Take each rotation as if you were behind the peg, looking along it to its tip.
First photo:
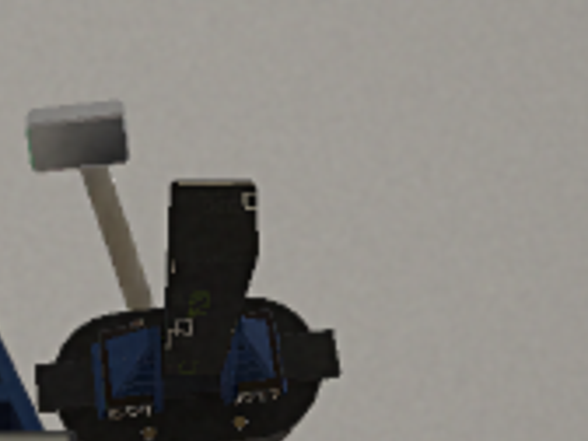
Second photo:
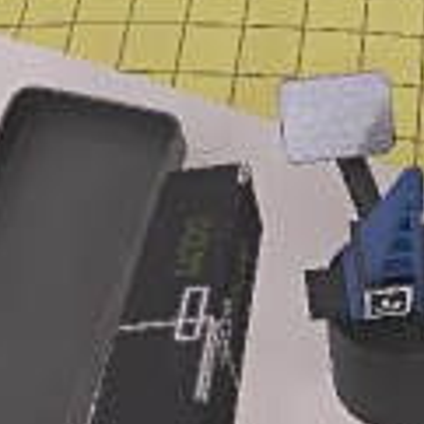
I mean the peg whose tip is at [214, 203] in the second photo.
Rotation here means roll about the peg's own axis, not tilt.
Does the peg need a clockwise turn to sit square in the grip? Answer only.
yes

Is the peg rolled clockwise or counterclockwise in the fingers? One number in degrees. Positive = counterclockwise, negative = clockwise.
8
